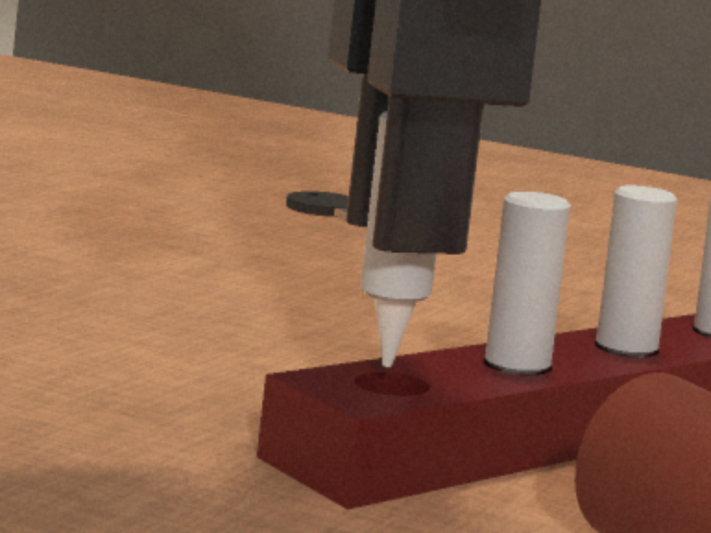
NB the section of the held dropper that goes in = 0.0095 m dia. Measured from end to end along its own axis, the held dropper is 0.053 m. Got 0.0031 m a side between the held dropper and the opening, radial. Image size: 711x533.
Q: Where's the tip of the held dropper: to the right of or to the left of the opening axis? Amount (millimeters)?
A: Left, 1.5 mm
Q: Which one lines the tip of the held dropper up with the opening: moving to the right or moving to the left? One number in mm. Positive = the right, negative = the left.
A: 1.5
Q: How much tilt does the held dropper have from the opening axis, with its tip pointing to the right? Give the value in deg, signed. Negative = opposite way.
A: -0.1
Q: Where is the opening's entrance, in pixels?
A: (392, 383)
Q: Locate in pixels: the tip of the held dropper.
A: (387, 365)
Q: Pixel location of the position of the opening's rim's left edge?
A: (354, 380)
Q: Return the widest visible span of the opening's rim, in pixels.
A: 76 px
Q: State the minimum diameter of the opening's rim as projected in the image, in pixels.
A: 23 px
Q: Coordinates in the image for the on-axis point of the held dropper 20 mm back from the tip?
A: (398, 272)
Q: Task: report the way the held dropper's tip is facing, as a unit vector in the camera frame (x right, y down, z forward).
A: [-0.12, 0.99, 0.06]
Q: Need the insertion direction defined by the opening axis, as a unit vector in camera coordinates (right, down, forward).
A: [-0.12, 0.99, 0.06]
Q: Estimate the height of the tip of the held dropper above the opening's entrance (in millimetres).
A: 3.3 mm
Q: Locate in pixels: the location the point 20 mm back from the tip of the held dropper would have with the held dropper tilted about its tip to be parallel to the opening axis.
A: (398, 272)
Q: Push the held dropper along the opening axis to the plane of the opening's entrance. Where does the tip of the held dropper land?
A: (385, 380)
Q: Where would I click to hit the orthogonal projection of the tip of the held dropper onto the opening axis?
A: (394, 368)
